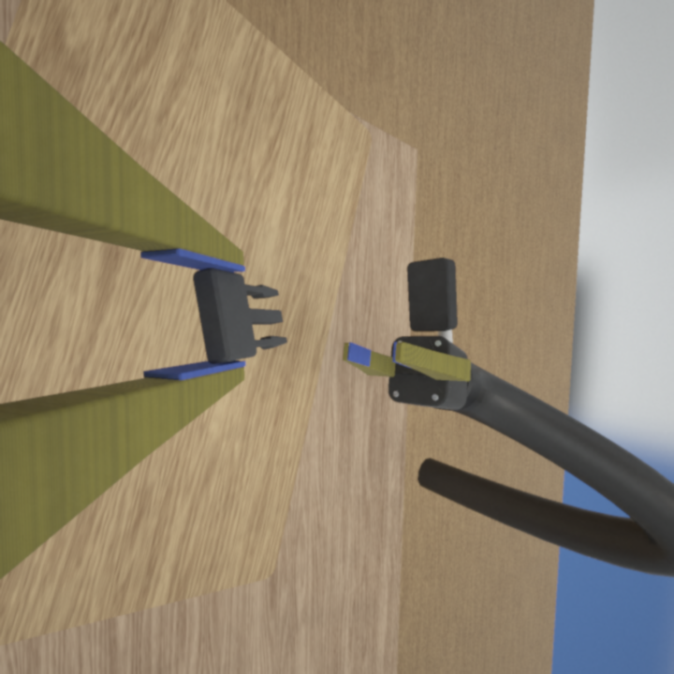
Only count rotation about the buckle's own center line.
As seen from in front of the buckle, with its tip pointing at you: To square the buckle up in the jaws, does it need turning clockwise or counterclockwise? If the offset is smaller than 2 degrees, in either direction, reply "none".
Counterclockwise
